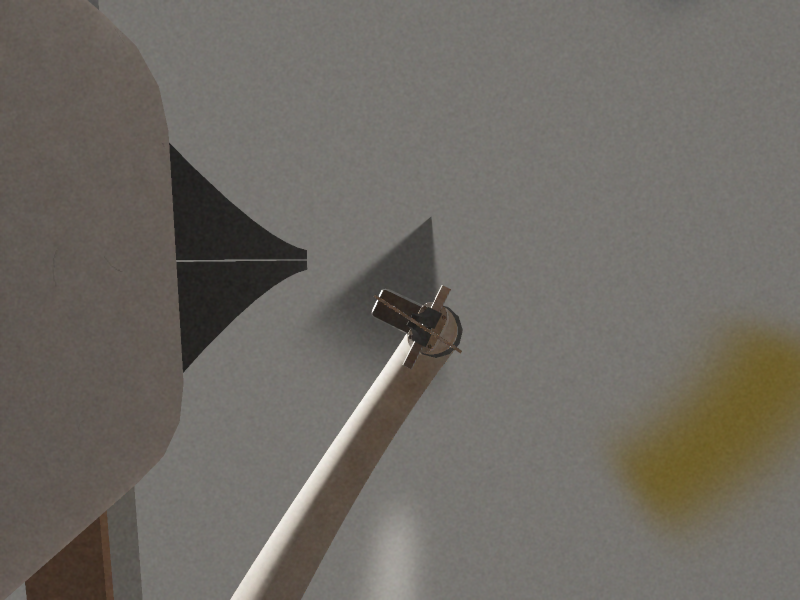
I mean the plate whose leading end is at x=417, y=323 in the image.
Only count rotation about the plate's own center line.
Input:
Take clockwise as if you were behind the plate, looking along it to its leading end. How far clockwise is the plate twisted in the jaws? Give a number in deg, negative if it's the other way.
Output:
-7

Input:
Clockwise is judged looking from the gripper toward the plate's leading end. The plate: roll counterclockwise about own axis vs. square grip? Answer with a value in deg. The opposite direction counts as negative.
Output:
7

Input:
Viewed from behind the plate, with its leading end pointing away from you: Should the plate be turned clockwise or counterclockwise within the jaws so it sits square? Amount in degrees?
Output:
clockwise, 7°

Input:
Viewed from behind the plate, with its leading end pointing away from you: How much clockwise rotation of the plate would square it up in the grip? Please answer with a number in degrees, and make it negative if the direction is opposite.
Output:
7

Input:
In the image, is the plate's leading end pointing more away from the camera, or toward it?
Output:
toward
